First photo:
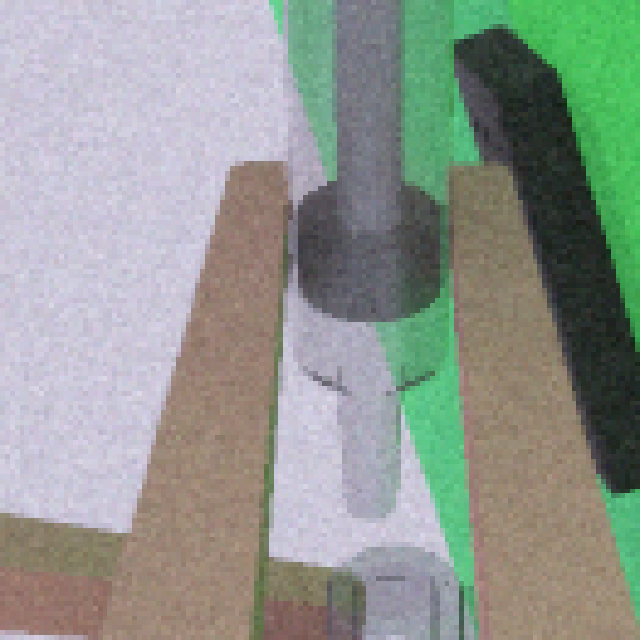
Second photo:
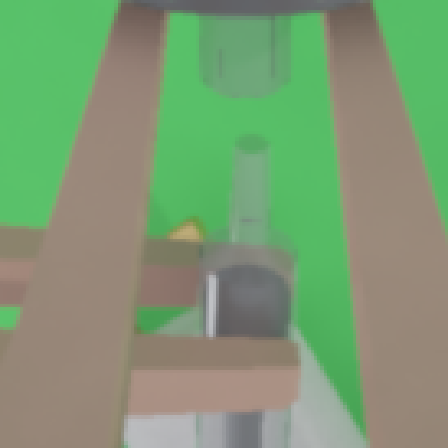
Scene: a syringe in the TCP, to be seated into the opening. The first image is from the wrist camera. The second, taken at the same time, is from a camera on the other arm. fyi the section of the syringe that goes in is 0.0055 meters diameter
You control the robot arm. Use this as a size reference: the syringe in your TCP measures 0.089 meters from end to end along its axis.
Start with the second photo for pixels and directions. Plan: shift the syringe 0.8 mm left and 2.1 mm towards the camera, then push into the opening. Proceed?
No. That move goes the wrong way. Shift the syringe 0.8 mm left and 2.1 mm away from the camera. Then push it straight in.
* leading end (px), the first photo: (370, 502)
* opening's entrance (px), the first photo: (395, 590)
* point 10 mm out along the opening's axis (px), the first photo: (394, 493)
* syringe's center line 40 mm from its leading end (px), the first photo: (369, 82)
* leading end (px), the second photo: (252, 143)
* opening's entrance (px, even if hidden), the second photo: (245, 76)
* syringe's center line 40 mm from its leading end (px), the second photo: (243, 407)
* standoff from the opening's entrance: 8.4 mm
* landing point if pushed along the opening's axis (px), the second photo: (252, 84)
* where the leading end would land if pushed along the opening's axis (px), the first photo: (371, 582)
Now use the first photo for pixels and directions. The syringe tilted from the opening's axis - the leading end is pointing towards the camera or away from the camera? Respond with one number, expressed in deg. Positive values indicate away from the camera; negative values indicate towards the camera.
2
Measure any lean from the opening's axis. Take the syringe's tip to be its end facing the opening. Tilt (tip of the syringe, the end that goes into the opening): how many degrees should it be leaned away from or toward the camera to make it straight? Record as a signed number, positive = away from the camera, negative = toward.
-2°
